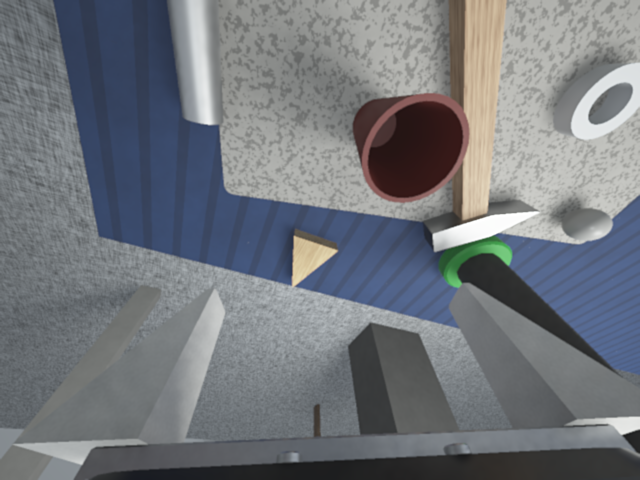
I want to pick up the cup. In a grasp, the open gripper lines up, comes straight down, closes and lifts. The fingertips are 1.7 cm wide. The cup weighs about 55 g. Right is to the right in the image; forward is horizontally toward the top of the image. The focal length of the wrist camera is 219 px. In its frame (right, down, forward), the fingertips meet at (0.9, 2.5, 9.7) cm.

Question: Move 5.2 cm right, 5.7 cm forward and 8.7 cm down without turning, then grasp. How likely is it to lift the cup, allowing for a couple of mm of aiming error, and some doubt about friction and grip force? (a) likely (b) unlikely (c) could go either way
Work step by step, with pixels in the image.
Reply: Open fingertips: (329, 119) and (497, 120)
Their height above the table: 8.6 cm
Way in: clear.
The fingers overlap it by 1.4 cm from their tips.
Width at the pads: 6.0 cm
Once gripped, the pads press on it about 5° from head-on.
Weight: about 55 g
Center of mass: (389, 136), 1.8 cm horizontally from the middle of where it's gripped
The pads can hold that.
Answer: a

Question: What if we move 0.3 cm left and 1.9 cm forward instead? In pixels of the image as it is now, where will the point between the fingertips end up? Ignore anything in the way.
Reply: (335, 265)

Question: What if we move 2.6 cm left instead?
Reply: (280, 299)

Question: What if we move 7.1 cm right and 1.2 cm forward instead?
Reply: (511, 273)

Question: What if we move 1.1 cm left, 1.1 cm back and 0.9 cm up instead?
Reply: (316, 329)
